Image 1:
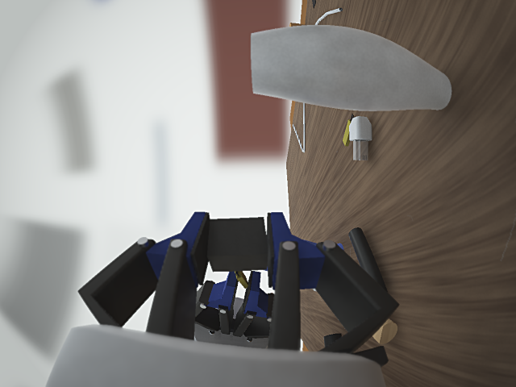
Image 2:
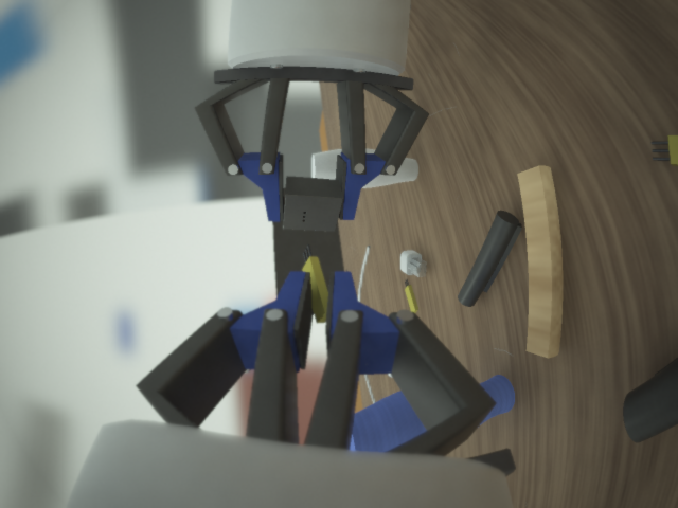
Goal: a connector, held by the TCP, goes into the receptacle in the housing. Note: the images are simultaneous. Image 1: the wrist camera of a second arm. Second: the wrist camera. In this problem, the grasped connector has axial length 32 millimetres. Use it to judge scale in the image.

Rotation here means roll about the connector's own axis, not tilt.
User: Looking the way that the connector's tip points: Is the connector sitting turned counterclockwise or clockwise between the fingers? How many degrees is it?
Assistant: Clockwise, 27.6°
